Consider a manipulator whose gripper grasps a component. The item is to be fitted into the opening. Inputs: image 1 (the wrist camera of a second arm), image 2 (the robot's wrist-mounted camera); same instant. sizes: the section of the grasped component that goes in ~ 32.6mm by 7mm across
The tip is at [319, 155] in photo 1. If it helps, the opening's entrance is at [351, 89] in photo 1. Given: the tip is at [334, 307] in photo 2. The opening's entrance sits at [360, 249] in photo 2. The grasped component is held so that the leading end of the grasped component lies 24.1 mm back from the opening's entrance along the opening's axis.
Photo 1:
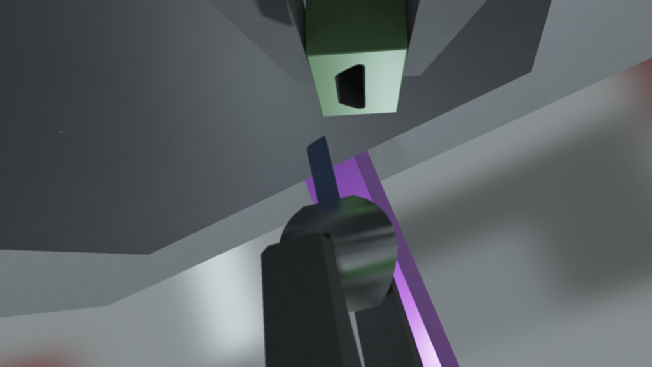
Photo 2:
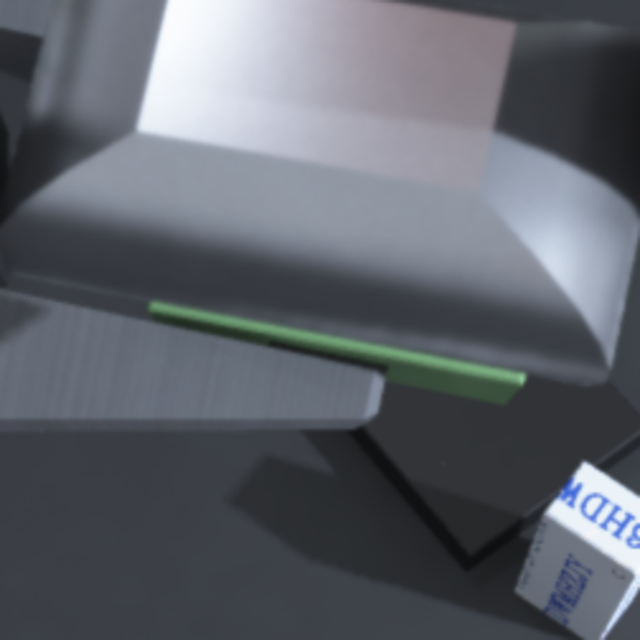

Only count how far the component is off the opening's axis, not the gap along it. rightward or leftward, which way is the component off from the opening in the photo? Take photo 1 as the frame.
leftward
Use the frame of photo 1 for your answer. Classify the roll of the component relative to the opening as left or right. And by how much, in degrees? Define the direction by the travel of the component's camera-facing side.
0 deg
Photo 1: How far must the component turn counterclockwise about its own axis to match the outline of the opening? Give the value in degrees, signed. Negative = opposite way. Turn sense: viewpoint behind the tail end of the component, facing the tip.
0
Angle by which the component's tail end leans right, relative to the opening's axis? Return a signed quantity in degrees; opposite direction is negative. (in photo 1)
11
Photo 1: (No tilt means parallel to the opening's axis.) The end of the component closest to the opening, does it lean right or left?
It leans left.
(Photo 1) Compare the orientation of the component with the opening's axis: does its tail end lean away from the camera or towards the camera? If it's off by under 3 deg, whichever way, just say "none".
towards
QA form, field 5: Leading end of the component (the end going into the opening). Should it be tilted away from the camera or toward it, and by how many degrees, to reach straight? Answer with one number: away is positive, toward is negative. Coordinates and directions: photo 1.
-4°
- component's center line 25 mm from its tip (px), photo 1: [335, 225]
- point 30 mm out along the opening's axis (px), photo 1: [354, 171]
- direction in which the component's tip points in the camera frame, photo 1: [-0.21, -0.93, 0.30]
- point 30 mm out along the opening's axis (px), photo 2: [365, 195]
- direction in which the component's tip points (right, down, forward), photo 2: [0.08, 0.15, 0.99]
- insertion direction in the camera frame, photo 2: [0.06, -0.06, 1.00]
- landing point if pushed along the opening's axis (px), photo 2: [334, 339]
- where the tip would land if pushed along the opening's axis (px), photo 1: [318, 90]
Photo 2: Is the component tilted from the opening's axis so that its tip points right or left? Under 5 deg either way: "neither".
neither
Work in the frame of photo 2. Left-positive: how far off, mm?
3.3 mm
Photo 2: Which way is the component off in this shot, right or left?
It's off to the left.
